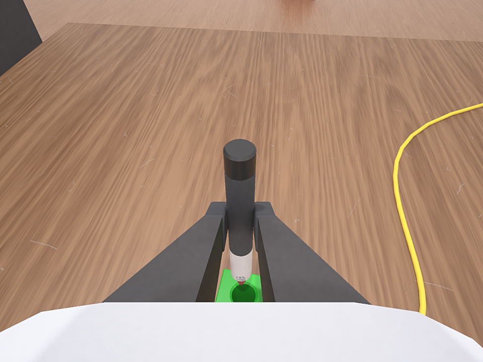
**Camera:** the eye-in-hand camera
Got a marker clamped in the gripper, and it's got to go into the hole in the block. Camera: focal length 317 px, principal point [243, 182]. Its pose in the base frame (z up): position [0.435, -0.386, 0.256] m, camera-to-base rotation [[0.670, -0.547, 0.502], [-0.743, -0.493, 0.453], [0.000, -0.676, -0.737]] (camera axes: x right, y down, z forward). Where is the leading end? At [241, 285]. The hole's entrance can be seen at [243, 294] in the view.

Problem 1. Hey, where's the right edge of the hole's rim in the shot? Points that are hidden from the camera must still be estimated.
[255, 294]
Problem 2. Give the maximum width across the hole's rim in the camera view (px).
24
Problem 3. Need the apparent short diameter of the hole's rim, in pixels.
23
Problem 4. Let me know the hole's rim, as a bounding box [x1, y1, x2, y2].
[231, 283, 255, 306]
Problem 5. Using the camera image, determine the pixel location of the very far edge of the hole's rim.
[243, 283]
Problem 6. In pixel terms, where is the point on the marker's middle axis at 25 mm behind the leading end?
[241, 267]
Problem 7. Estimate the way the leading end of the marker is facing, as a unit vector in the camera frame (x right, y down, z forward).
[0.00, 0.68, 0.74]
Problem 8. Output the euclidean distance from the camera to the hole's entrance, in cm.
22.5 cm
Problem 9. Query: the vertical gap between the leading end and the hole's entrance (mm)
6.2
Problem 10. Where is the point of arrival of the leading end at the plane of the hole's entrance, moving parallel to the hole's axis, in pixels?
[241, 289]
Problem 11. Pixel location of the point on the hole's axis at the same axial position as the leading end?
[243, 290]
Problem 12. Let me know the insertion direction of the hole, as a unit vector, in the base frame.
[0.00, 0.00, -1.00]
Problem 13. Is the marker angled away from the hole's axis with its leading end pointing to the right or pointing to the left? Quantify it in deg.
0°
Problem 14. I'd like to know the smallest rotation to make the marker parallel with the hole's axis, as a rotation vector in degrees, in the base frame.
[0, 0, 0]
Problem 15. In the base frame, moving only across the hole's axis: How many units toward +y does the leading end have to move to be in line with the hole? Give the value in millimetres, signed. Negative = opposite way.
-3.7
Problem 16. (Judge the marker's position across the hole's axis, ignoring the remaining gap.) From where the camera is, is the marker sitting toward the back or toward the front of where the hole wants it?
back
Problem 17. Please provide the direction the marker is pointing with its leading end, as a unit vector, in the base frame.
[0.00, 0.00, -1.00]
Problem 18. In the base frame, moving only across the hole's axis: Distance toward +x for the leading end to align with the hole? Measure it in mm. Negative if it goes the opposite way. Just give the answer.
-1.8
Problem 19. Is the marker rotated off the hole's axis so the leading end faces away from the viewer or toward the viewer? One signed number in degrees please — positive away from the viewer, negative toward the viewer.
0
